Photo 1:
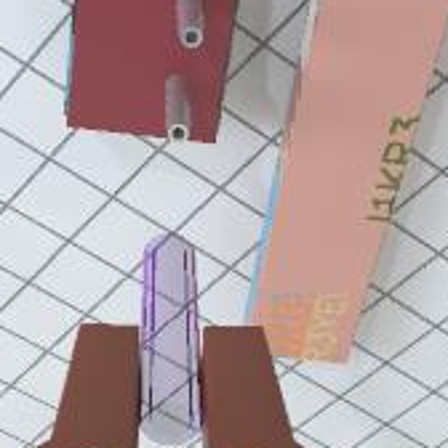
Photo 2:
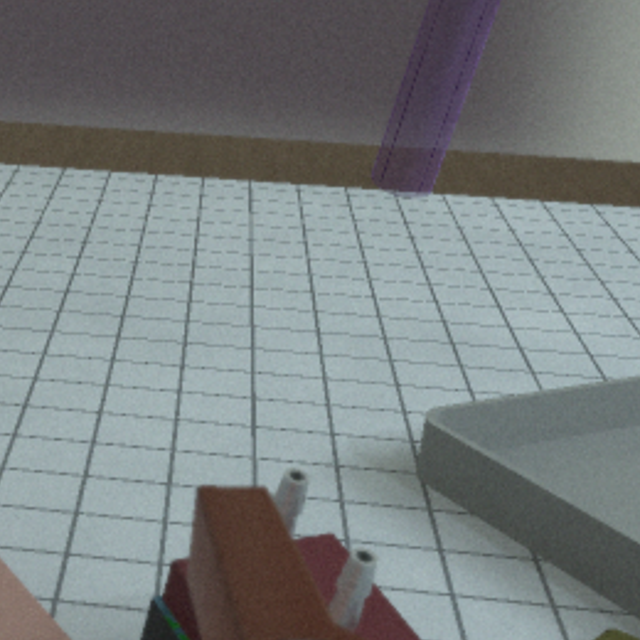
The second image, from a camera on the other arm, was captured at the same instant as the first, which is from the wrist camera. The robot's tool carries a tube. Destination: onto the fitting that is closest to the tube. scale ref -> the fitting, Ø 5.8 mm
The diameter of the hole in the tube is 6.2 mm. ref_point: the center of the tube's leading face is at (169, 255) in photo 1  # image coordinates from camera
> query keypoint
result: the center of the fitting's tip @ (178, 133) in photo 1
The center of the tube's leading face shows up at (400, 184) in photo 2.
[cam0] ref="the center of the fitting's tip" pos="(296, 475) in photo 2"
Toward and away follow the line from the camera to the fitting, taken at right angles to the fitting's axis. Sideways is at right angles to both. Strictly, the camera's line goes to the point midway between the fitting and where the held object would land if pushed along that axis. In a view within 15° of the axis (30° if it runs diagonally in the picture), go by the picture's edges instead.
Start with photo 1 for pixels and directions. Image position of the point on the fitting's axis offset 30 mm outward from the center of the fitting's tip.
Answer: (179, 192)
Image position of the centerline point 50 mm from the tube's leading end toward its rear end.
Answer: (171, 410)
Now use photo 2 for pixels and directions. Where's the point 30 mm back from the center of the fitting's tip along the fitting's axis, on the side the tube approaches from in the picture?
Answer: (341, 334)
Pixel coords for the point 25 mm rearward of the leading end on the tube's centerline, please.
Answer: (453, 31)
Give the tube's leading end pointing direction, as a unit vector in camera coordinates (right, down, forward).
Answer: [-0.13, 0.77, 0.62]
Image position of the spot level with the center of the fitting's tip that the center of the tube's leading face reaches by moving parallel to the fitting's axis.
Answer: (307, 475)
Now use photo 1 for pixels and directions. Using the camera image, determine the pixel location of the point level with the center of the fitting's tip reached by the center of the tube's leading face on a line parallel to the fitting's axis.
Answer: (169, 131)
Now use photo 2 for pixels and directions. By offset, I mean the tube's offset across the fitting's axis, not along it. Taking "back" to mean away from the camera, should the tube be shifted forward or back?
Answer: forward
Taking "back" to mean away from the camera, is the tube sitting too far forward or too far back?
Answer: too far back
